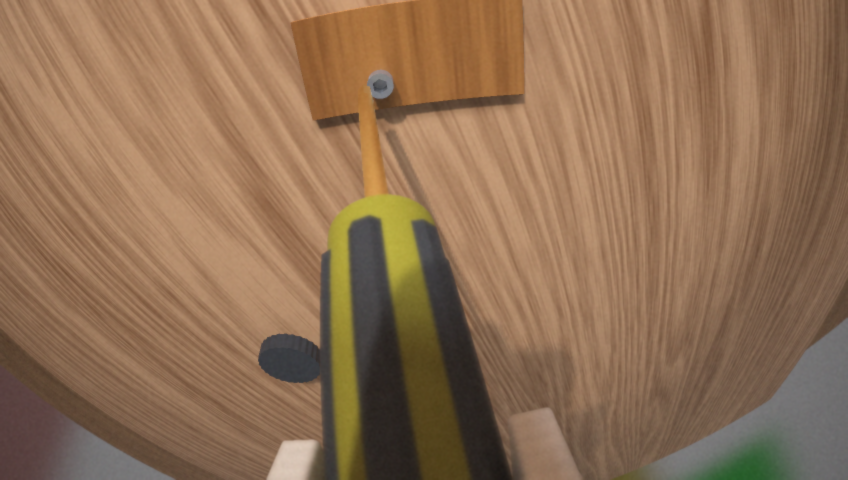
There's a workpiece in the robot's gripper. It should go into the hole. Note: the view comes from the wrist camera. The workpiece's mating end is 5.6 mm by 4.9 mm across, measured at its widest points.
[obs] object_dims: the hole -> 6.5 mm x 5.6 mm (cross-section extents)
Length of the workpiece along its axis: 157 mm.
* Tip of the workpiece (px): (364, 90)
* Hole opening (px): (380, 86)
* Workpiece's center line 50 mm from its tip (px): (371, 150)
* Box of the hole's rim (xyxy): [372, 79, 387, 93]
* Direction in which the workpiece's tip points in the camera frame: [-0.17, -0.68, 0.72]
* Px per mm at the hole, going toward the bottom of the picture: 2.3
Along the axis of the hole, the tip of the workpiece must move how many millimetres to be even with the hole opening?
Unclear when looking along the axis: about 0 to 13 mm. A look from the side would settle it.
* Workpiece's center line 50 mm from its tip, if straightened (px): (353, 138)
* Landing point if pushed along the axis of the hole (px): (365, 86)
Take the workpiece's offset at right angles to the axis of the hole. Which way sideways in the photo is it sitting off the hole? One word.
left
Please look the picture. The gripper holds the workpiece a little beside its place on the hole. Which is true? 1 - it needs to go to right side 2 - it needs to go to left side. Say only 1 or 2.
1
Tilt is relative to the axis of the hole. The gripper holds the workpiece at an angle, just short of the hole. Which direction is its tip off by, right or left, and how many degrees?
Left, 5 degrees
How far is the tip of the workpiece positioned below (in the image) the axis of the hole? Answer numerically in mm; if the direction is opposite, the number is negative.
-0.4
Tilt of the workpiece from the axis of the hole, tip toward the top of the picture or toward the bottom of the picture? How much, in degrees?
Up, 5°
